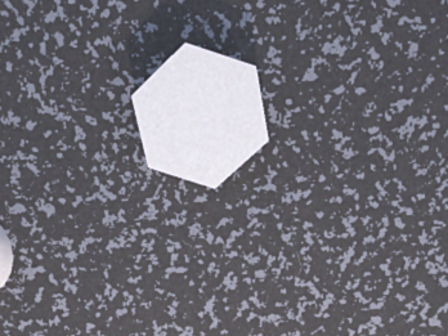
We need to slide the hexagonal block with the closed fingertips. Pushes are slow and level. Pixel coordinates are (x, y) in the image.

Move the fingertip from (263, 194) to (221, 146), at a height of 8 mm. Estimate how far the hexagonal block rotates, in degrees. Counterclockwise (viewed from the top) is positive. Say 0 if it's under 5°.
0
